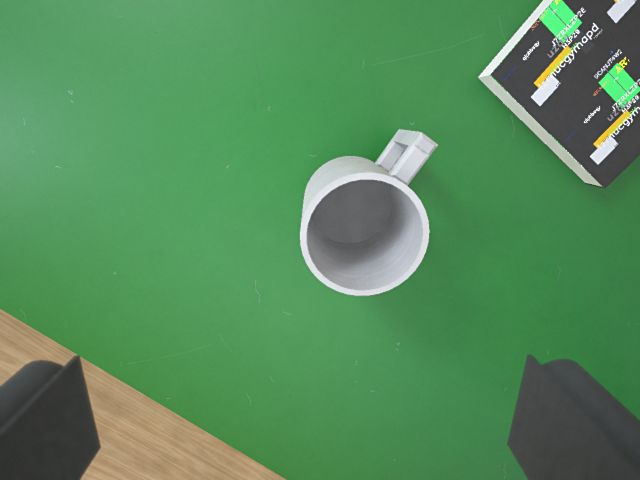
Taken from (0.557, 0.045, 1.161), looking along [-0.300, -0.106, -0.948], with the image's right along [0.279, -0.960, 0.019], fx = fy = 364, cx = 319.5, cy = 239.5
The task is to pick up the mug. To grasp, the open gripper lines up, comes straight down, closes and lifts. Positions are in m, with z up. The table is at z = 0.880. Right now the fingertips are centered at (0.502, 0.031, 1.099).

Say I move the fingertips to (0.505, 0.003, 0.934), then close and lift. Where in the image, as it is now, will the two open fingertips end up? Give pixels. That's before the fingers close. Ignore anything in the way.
(284, 218) and (421, 219)

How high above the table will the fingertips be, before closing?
0.054 m

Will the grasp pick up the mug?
Yes.

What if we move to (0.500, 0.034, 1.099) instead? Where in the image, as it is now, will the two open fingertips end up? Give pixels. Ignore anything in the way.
(72, 407) and (496, 405)

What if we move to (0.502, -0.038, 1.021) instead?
(359, 301) and (562, 301)
